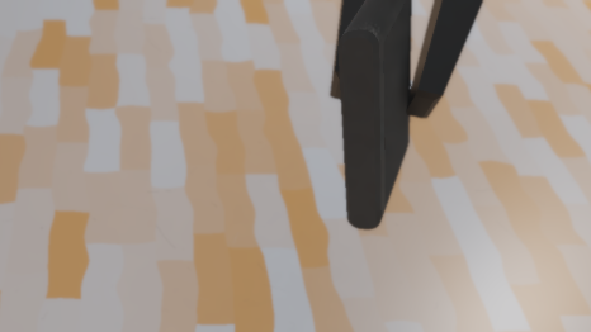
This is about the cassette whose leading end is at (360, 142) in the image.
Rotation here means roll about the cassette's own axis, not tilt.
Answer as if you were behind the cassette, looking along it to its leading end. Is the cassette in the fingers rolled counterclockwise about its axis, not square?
No
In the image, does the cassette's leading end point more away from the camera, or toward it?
Toward
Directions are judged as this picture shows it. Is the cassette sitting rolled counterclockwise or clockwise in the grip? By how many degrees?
17 deg counterclockwise
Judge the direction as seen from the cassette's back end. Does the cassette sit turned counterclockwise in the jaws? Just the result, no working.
No
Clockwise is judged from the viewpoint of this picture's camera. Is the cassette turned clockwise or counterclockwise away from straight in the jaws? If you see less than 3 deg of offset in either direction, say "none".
Counterclockwise
